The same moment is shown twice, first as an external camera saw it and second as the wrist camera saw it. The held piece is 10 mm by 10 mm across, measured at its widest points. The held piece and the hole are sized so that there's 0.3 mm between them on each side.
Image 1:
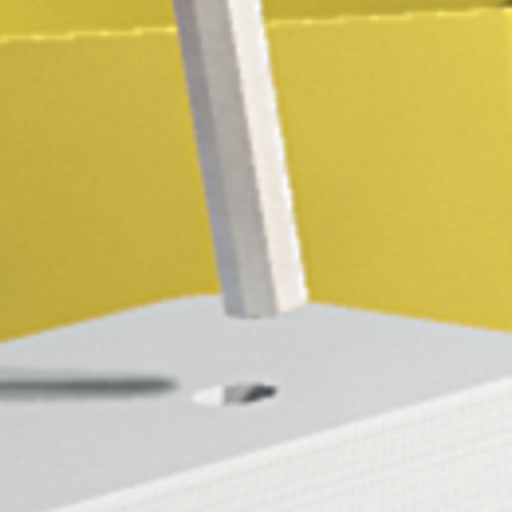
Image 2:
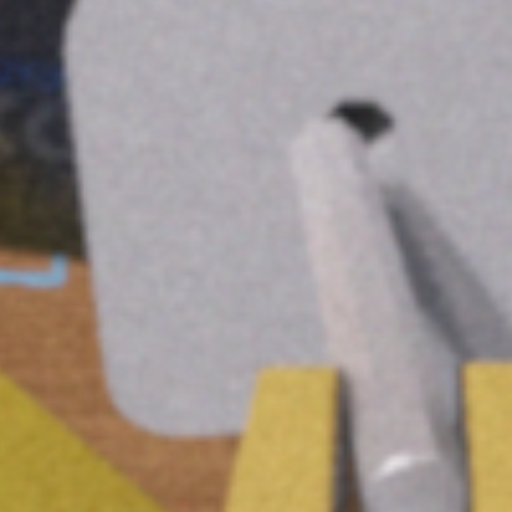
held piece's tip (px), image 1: [265, 306]
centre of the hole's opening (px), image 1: [234, 394]
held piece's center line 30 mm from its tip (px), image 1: [227, 74]
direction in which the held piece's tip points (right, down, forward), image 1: [0.14, 0.91, 0.39]
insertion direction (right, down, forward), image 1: [0.08, 0.94, 0.32]
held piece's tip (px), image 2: [326, 152]
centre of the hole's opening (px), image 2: [358, 132]
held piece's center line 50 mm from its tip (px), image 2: [375, 343]
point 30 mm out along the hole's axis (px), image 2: [366, 231]
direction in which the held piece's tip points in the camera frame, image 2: [-0.13, -0.57, 0.81]
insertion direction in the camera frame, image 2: [-0.03, -0.58, 0.81]
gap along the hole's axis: 10.6 mm
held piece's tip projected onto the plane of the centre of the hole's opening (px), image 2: [325, 121]
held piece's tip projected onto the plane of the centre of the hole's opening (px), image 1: [273, 388]
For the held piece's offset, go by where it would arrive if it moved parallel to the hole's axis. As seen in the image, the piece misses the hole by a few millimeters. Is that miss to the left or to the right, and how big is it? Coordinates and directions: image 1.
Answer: To the right, 5.0 mm
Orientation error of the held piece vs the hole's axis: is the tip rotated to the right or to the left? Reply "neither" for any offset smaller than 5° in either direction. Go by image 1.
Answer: neither
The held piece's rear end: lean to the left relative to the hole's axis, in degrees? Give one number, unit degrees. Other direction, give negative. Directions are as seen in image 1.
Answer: 4
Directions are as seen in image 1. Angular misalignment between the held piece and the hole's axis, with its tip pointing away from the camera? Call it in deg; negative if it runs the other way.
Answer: 4
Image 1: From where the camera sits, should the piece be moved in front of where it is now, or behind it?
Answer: in front
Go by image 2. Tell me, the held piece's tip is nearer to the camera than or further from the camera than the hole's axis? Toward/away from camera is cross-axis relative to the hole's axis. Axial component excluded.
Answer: nearer
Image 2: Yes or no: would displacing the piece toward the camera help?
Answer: No
